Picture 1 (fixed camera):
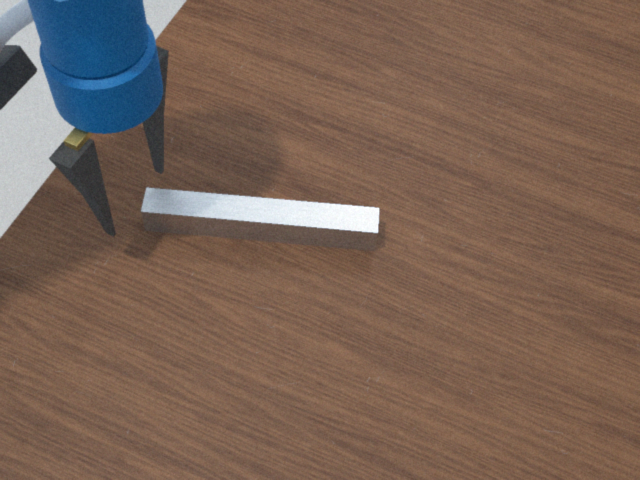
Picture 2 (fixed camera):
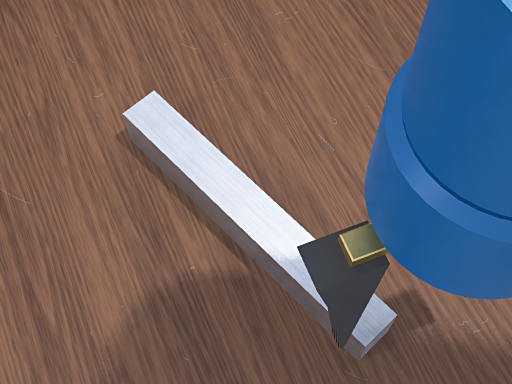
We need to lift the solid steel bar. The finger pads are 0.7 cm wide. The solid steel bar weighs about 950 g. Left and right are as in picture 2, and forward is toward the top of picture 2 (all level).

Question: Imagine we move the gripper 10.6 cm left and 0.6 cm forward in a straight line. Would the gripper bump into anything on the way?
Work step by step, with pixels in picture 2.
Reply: Path of the gripper's tip: (402, 316) to (182, 304)
Height above the table: 3.7 cm to 3.7 cm
Nothing is in the way.
Answer: No.
